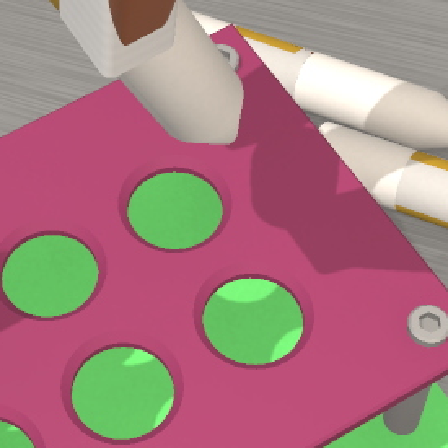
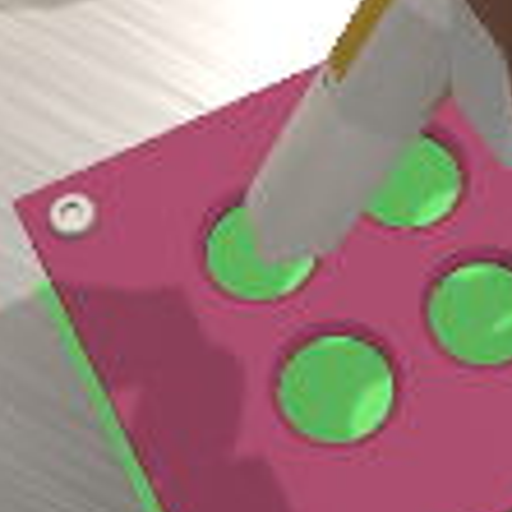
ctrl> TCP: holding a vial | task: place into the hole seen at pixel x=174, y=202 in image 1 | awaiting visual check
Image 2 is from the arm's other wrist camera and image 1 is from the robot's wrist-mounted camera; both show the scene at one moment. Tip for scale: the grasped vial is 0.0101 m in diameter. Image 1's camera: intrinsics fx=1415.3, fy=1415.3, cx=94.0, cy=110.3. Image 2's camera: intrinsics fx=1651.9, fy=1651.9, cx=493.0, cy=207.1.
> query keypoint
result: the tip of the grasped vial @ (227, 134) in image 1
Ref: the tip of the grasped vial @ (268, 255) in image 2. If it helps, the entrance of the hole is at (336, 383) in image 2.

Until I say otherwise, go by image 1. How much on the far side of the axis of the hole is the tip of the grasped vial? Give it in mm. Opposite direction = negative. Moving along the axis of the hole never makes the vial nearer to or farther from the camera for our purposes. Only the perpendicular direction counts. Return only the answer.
-5.2
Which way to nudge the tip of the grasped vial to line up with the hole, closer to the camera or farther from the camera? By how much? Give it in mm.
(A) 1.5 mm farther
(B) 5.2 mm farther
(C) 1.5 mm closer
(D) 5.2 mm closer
B
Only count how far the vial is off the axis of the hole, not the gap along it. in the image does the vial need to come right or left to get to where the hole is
left
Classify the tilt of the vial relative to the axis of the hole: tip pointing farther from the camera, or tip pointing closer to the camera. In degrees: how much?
farther, 8°
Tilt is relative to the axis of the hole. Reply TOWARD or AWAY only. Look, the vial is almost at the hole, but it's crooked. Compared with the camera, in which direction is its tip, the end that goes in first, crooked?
AWAY
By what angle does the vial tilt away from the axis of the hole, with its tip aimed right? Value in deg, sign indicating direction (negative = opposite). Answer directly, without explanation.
20
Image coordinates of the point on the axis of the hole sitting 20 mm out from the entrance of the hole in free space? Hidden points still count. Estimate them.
(172, 116)
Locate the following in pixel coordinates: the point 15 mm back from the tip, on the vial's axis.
(181, 77)
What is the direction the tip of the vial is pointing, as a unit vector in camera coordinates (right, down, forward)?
[0.40, 0.42, 0.81]
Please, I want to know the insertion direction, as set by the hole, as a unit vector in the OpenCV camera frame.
[0.06, 0.57, 0.82]
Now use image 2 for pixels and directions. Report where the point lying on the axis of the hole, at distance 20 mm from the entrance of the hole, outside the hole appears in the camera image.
(330, 322)
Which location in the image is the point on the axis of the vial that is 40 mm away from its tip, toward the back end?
(418, 28)
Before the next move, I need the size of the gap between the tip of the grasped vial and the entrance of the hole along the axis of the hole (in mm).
24.0 mm
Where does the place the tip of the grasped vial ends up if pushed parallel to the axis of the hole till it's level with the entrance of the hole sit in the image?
(282, 335)
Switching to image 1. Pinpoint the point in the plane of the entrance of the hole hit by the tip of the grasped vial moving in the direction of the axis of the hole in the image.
(223, 237)
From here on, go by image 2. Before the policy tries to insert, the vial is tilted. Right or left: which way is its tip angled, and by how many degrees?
Left, 22 degrees
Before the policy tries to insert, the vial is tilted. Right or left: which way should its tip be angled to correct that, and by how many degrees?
Right, 22 degrees
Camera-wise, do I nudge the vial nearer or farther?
nearer
